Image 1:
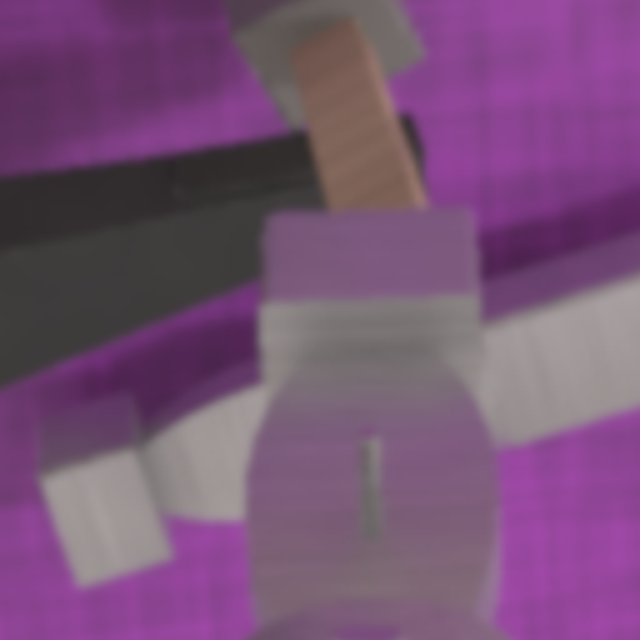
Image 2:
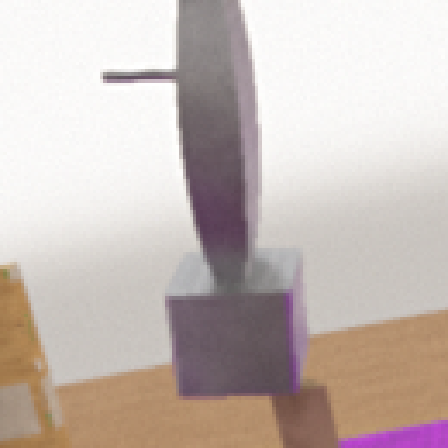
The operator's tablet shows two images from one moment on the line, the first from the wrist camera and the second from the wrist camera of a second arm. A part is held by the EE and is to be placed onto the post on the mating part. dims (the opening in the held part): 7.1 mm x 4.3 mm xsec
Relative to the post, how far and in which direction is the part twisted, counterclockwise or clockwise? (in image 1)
It's twisted 26° clockwise.
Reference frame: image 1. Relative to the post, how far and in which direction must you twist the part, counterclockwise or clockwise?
Twist it 26° counterclockwise.
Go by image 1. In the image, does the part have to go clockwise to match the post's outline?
No.
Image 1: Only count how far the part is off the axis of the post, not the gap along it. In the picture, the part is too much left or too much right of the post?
Too much left
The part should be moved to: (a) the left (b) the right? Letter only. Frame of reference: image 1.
b
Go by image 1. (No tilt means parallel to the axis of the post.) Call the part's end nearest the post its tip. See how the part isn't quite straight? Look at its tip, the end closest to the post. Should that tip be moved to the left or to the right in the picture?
Left
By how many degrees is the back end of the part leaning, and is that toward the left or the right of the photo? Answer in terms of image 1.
10°, toward the left.
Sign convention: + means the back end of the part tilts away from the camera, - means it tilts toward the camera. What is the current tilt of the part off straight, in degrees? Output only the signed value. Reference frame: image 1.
+7
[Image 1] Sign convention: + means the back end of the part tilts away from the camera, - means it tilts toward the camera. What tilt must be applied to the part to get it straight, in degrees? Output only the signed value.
-7
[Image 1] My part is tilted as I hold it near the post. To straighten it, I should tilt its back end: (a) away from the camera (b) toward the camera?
b
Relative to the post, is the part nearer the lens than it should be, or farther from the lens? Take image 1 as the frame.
Nearer
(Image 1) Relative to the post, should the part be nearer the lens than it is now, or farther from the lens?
Farther
